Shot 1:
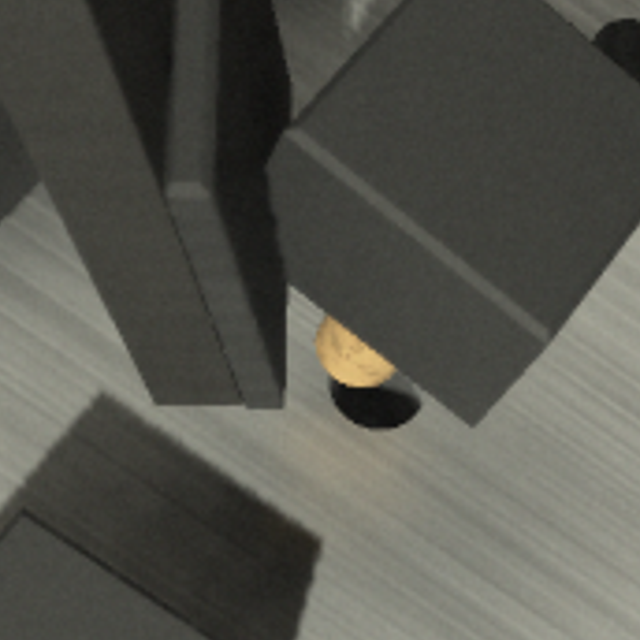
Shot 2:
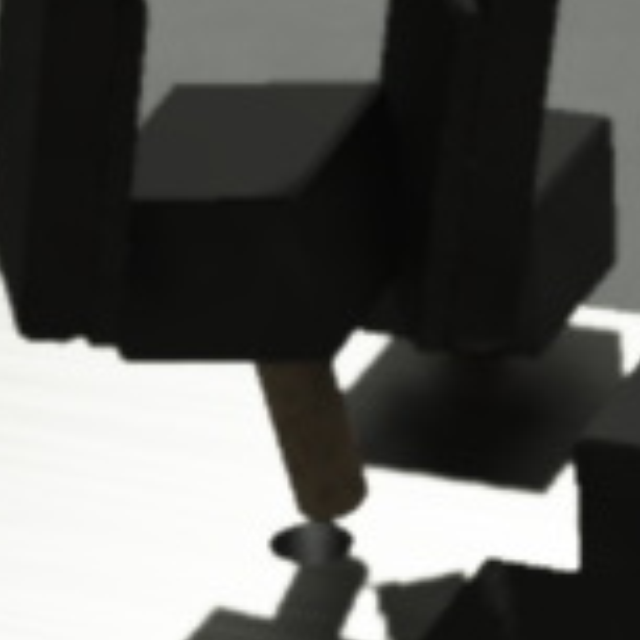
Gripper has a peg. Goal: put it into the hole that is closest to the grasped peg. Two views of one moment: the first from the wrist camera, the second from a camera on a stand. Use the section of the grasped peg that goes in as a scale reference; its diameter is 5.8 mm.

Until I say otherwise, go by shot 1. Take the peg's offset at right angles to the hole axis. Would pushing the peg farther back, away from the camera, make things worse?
Yes

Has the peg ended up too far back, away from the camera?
Yes

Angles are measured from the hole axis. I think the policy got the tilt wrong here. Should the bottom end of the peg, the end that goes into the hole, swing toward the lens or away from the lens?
away
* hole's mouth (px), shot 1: x=377, y=385
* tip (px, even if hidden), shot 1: x=355, y=350
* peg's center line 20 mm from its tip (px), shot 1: x=442, y=225
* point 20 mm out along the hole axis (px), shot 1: x=405, y=260
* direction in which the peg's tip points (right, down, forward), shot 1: [-0.43, 0.25, 0.87]
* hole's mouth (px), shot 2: x=311, y=542
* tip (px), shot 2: x=334, y=505
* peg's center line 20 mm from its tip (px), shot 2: x=269, y=280
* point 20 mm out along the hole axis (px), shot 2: x=295, y=308
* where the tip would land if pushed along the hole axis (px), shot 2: x=337, y=545
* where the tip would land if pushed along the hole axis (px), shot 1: x=351, y=370
